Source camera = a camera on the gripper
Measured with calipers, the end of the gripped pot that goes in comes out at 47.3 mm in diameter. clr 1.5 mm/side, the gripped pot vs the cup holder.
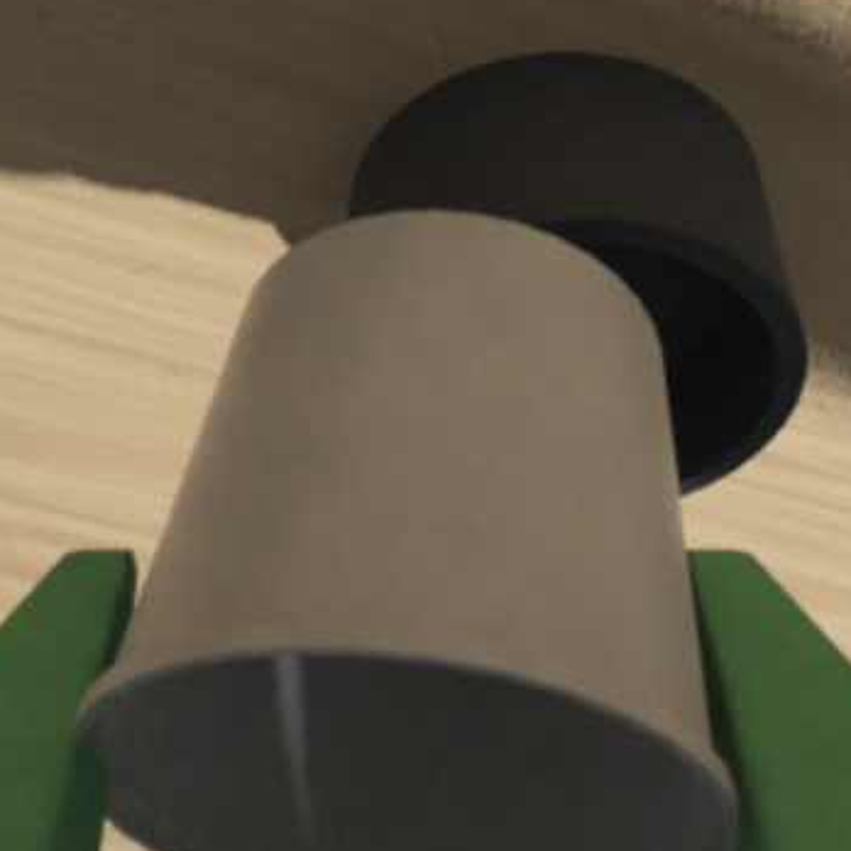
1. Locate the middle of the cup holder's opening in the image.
x=567, y=389

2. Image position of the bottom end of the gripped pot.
x=447, y=365

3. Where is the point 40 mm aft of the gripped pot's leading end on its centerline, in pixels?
x=407, y=714

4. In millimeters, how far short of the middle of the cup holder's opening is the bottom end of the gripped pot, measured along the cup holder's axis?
6 mm

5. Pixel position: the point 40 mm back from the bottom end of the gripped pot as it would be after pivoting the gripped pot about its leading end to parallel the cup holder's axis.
x=444, y=718

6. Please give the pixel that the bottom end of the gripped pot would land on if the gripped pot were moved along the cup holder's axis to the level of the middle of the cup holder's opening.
x=447, y=326

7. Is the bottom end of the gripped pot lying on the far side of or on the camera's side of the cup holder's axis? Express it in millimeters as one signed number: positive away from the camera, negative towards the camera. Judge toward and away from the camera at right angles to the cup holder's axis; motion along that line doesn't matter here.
-12

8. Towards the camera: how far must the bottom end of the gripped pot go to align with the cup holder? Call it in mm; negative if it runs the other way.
-12

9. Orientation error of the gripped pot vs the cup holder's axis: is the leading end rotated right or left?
right

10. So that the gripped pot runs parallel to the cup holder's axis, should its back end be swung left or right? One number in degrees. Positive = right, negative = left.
+5

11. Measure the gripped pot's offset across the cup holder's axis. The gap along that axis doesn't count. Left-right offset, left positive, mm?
14 mm
